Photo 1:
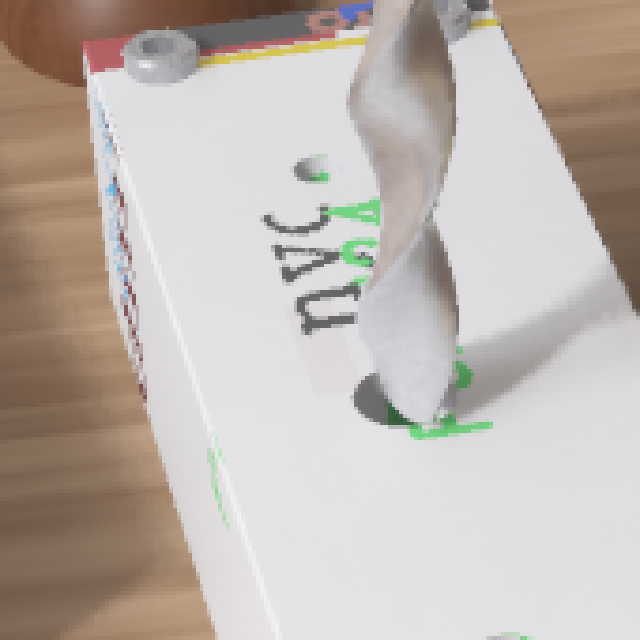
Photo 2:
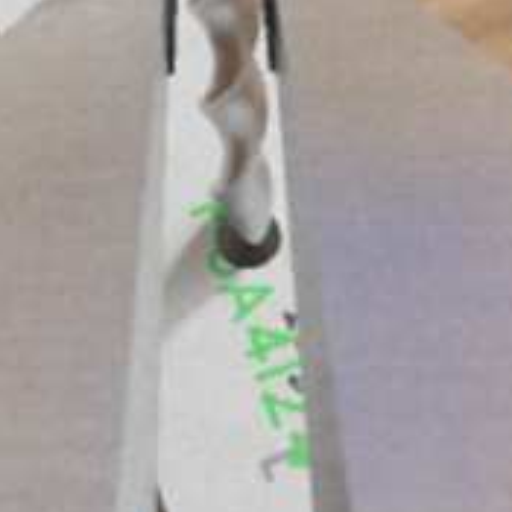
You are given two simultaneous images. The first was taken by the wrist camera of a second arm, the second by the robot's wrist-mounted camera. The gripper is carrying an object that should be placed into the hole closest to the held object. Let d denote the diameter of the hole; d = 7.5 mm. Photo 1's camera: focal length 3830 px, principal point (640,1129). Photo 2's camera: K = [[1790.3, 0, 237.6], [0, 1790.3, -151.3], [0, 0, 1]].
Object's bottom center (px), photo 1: (408,392)
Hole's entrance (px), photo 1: (405,396)
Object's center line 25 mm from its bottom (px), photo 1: (401,101)
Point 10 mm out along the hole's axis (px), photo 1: (399,276)
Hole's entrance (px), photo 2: (248,237)
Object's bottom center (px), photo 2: (243,217)
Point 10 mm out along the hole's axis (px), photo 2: (248,203)
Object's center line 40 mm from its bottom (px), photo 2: (225,16)
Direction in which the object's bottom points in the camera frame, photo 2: [0.04, 0.63, 0.77]
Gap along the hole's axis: 1.6 mm
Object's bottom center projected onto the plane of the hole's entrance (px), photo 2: (243,222)
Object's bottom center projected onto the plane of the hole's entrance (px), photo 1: (409,410)
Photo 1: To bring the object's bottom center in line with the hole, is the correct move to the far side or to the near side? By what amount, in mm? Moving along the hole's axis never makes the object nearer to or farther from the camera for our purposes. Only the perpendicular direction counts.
Far side, 1.8 mm
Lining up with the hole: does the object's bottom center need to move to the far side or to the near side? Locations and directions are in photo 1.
Far side
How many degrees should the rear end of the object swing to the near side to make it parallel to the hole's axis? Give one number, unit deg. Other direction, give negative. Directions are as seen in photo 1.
-6
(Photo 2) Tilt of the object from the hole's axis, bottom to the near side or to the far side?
Near side
